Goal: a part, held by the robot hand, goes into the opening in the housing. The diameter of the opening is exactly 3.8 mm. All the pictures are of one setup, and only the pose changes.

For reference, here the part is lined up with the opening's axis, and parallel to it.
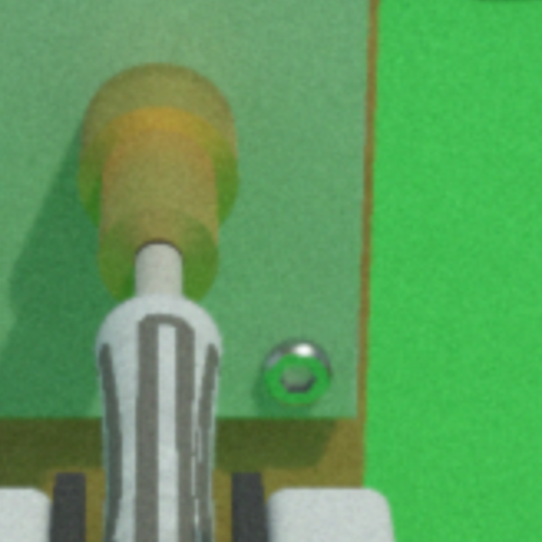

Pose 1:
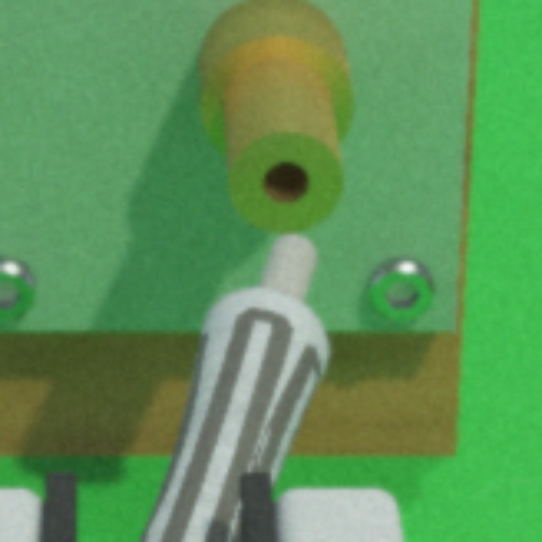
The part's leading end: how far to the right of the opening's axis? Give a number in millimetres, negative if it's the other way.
0.0

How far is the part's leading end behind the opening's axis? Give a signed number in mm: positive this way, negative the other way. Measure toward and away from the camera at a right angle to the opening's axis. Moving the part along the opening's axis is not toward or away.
0.0

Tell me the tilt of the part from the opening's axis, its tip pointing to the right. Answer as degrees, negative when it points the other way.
13

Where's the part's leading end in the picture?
(294, 254)

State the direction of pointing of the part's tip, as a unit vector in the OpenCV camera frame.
[0.22, -0.32, 0.92]

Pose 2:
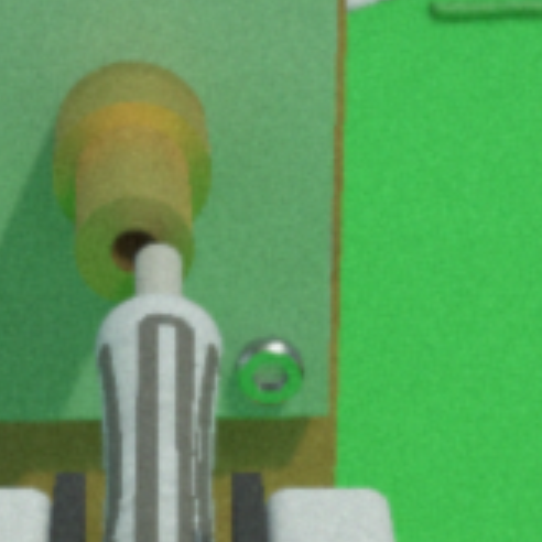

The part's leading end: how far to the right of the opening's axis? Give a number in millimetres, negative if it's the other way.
1.8

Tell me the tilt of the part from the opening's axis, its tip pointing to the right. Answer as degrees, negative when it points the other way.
2

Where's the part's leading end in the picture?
(158, 263)

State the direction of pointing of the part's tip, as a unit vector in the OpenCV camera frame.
[0.00, -0.29, 0.96]
